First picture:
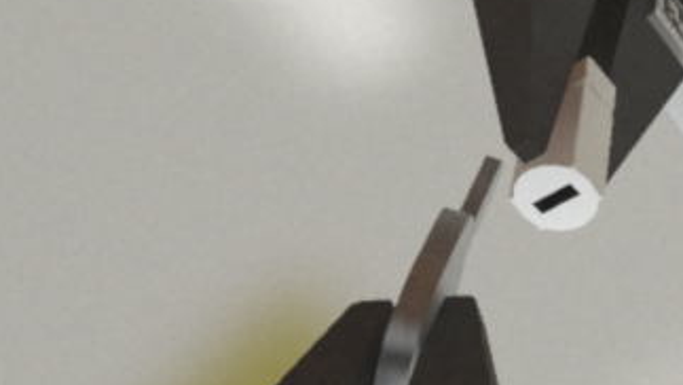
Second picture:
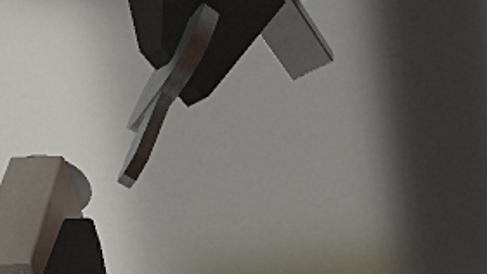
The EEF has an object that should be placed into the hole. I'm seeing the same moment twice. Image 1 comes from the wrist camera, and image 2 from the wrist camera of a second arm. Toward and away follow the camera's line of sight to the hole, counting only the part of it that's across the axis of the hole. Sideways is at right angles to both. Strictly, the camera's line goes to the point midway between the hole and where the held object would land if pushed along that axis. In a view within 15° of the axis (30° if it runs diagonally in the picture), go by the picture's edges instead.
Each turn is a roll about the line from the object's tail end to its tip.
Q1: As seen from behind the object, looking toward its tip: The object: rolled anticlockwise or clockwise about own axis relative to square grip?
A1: Clockwise
